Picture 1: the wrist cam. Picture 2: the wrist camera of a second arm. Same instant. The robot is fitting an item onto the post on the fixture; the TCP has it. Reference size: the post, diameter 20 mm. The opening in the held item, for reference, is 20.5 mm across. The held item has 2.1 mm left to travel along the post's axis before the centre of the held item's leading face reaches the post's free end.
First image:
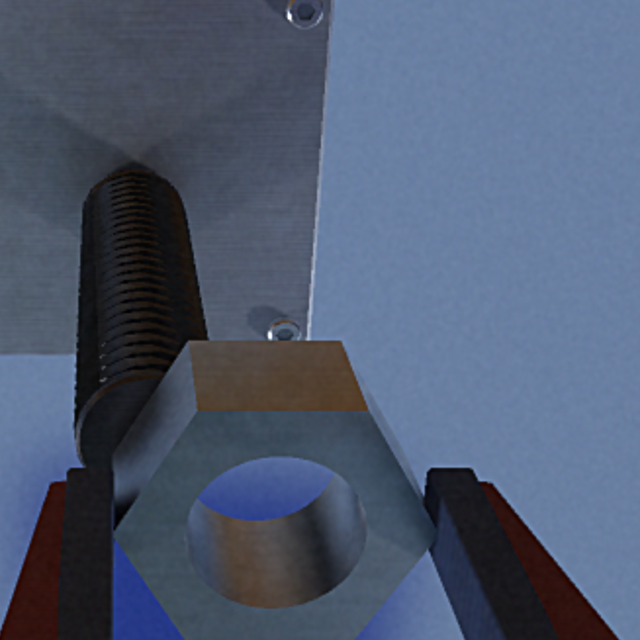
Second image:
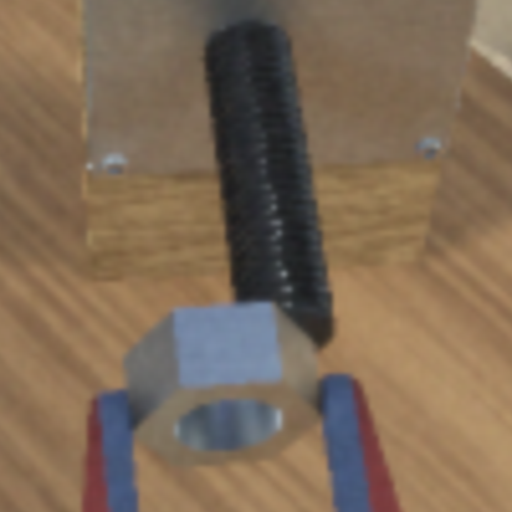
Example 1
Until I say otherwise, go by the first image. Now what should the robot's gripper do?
Shift the item 13 mm left and 3 mm toward the camera. Then push it straight on.
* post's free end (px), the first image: x=149, y=441
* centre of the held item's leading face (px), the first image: x=258, y=452
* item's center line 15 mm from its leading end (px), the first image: x=273, y=524
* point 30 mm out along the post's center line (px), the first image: x=161, y=603
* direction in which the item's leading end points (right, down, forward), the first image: [0.00, -0.36, 0.93]
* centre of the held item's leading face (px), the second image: x=218, y=348
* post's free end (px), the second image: x=287, y=336
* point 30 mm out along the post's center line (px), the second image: x=305, y=472
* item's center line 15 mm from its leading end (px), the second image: x=227, y=416
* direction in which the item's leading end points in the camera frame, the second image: [-0.07, -0.81, 0.58]
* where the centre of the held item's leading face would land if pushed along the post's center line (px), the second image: x=217, y=339
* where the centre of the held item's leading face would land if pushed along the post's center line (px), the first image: x=256, y=443
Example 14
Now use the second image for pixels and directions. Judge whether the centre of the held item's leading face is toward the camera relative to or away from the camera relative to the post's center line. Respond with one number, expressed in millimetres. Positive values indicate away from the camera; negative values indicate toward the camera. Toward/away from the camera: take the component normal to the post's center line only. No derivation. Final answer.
-2
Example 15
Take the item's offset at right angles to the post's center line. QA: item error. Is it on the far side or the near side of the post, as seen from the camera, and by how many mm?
Near side, 2 mm
